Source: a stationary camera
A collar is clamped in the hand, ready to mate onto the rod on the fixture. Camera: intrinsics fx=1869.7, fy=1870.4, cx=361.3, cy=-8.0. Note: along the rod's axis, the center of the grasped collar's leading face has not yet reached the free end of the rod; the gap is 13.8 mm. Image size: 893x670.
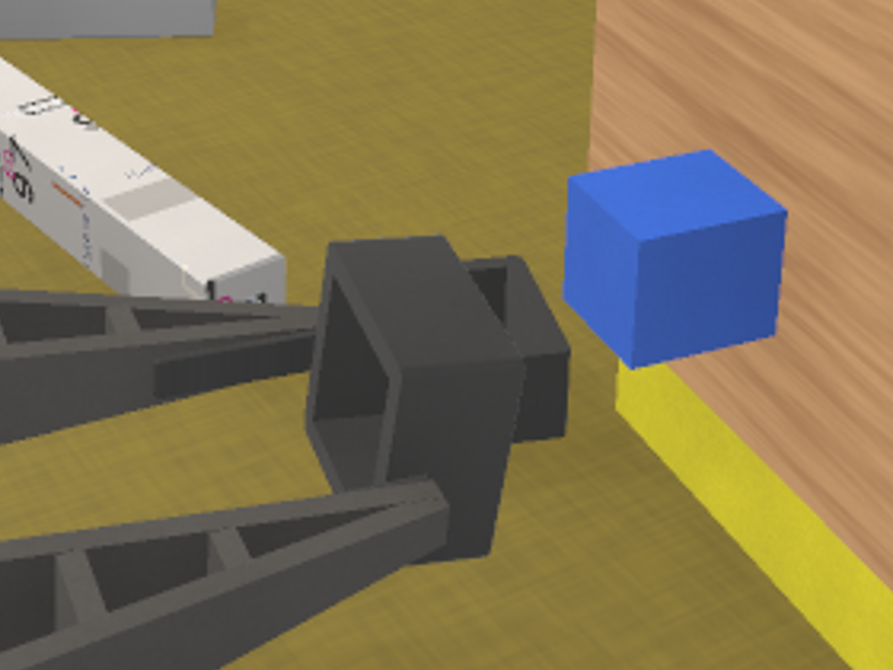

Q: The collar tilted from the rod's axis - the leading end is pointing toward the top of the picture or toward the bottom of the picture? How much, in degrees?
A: down, 7°
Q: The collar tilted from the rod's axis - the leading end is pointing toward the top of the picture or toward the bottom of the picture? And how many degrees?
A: down, 7°
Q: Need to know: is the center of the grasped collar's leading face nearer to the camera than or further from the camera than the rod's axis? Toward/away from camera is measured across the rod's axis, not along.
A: further
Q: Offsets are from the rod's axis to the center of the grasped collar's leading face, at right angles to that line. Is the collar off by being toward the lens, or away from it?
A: Away from the lens, 15.9 mm.
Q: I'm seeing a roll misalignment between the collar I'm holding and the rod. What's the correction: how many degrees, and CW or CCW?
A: 4° CCW
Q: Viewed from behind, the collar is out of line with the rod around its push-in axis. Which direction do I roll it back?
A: Counterclockwise
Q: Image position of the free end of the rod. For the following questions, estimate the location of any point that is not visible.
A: (599, 271)
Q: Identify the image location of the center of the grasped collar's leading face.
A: (465, 391)
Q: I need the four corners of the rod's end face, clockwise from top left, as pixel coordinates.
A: (568, 176), (639, 241), (631, 370), (562, 298)
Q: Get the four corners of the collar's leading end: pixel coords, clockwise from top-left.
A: (442, 230), (528, 362), (490, 561), (412, 416)
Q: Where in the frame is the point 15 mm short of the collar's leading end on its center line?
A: (350, 401)
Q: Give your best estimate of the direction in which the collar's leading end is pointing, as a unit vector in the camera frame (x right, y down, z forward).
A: [0.95, -0.01, 0.33]
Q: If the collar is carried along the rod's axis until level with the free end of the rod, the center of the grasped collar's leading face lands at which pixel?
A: (565, 367)
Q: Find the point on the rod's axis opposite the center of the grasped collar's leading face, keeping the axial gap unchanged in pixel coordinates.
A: (494, 294)
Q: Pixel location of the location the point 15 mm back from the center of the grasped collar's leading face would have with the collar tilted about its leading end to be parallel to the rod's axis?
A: (352, 417)
